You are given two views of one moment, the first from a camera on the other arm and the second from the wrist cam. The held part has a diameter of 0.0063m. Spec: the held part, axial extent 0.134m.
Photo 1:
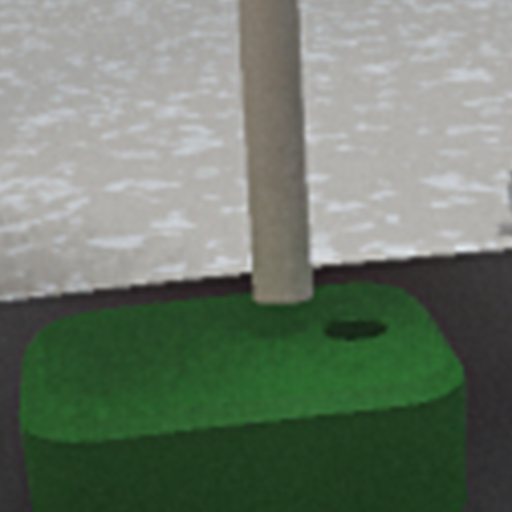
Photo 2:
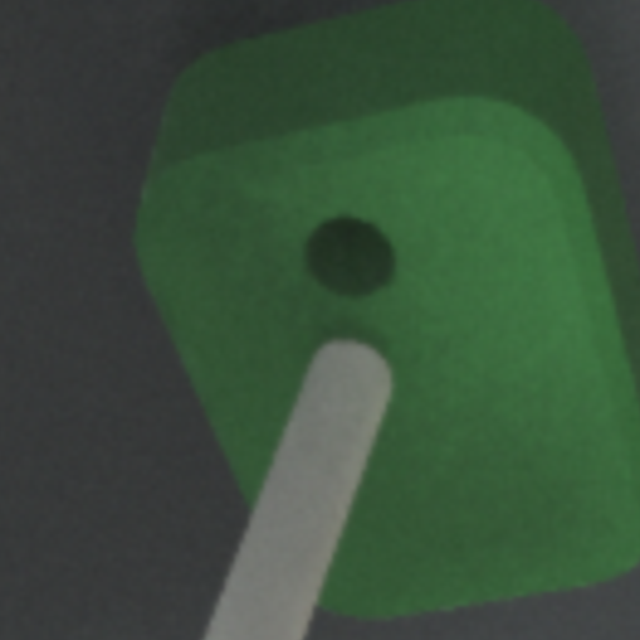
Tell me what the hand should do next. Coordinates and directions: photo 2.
Tilt the held part's tail end 7 degrees right and 2 degrees toward the camera, pivoting on its leading end. Move the held part 1.7 mm left and 7.2 mm toward the camera. Then guide it straight in.
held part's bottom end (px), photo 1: [283, 297]
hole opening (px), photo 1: [355, 328]
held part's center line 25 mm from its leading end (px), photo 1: [271, 59]
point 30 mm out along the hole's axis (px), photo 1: [342, 47]
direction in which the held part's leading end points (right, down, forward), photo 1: [0.03, 0.92, 0.40]
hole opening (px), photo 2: [349, 260]
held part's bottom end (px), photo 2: [351, 376]
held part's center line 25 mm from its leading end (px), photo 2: [266, 605]
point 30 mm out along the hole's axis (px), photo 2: [300, 536]
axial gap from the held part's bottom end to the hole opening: 3.6 mm
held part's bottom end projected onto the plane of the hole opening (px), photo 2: [356, 346]
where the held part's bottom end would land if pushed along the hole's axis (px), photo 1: [285, 329]
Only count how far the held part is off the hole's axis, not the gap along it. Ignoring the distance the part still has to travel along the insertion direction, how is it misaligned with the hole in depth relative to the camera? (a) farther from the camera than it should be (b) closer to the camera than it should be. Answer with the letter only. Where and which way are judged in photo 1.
a
